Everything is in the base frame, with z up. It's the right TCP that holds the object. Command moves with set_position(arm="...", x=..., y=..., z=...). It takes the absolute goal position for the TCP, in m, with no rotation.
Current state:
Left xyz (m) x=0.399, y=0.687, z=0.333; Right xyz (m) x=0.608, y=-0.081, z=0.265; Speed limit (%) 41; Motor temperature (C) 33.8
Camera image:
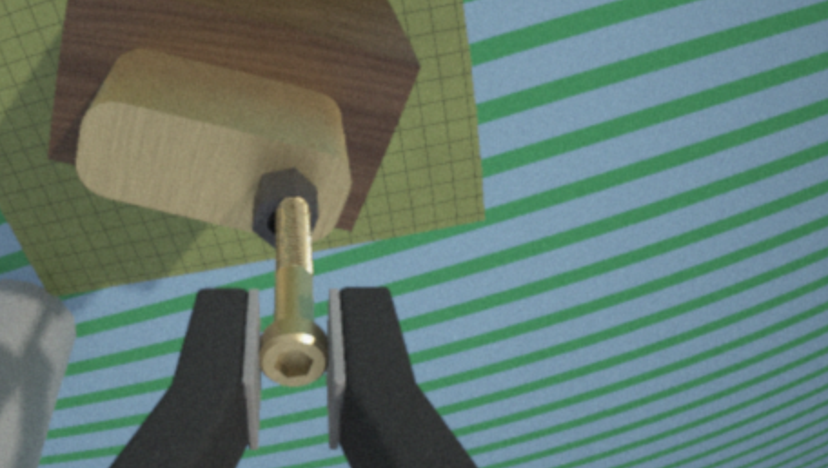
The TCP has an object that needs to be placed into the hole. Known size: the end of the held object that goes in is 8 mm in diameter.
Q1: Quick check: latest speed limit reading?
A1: 41%
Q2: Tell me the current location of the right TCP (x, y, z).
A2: x=0.608, y=-0.081, z=0.265
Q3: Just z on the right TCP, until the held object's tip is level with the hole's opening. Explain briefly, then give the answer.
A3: Now at x=0.608, y=-0.081, z=0.265
Move by x=0.000, y=0.000, z=-0.002
x: 0.608 + 0.000 = 0.608
y: -0.081 + 0.000 = -0.081
z: 0.265 - 0.002 = 0.263
So: set_position(arm="right", x=0.608, y=-0.081, z=0.263)
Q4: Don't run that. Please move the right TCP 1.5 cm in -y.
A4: set_position(arm="right", x=0.608, y=-0.096, z=0.265)
